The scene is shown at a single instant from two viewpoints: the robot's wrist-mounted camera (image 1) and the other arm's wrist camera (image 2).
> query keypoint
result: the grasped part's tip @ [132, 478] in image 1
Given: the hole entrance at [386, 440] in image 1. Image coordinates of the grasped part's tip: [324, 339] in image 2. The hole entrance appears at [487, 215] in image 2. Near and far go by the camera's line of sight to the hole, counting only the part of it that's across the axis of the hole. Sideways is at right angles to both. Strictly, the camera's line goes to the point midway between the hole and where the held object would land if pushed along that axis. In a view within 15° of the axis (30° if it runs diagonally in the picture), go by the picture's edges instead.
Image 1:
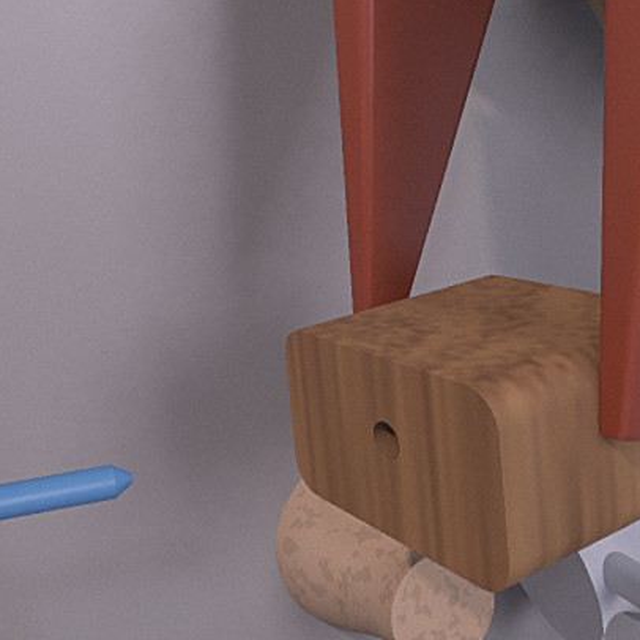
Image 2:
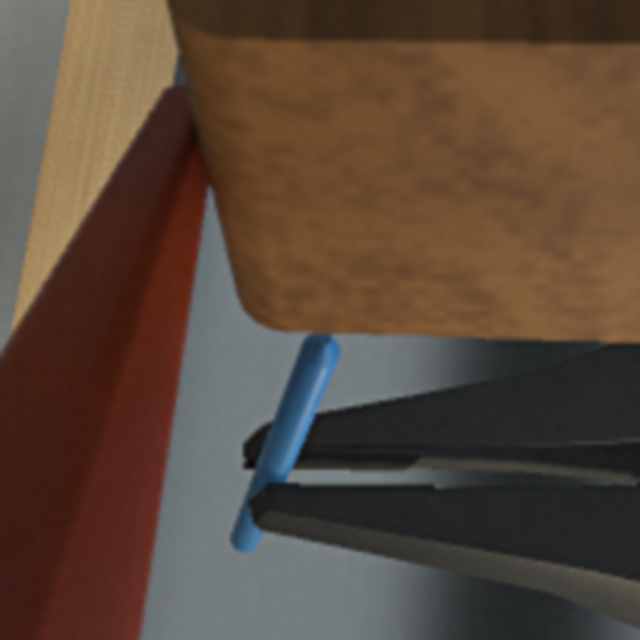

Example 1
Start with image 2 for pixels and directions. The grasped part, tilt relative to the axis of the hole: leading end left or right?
right
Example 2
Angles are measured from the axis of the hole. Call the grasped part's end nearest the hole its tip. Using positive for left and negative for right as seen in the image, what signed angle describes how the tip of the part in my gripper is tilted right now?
-13°
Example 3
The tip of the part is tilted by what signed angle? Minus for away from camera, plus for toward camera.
-2°
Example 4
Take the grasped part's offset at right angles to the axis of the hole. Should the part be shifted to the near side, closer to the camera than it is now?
Yes
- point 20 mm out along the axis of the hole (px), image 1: [255, 489]
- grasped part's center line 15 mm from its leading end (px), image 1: [13, 499]
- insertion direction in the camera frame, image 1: [0.87, -0.15, 0.46]
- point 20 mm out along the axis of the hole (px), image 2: [477, 317]
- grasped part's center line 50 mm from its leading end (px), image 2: [258, 504]
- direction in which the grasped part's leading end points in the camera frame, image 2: [0.18, -0.60, -0.78]
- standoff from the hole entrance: 28.8 mm
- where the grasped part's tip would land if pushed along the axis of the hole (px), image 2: [307, 199]
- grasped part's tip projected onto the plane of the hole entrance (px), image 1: [312, 416]
